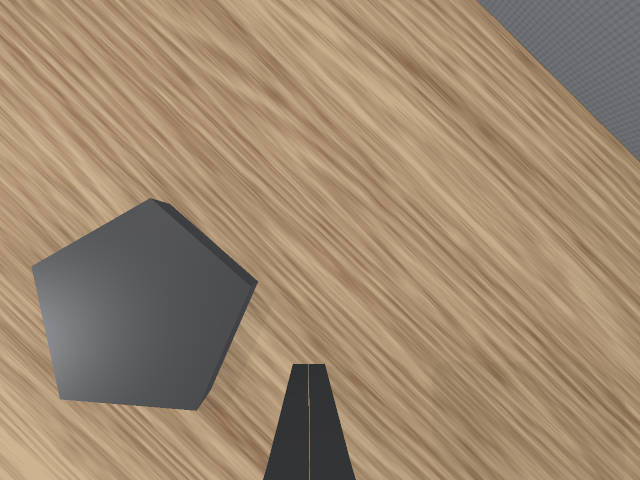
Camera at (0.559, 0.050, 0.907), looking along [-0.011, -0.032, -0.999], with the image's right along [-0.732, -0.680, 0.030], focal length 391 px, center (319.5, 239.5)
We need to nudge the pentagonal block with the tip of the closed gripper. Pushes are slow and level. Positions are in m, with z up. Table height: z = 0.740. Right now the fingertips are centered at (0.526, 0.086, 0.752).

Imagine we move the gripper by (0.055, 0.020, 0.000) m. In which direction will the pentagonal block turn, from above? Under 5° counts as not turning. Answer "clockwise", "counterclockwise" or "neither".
neither

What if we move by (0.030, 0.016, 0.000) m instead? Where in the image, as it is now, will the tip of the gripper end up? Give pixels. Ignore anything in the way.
(225, 350)

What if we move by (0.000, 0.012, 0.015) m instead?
(286, 410)

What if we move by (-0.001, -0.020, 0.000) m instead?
(344, 336)

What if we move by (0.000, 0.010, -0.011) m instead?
(292, 381)
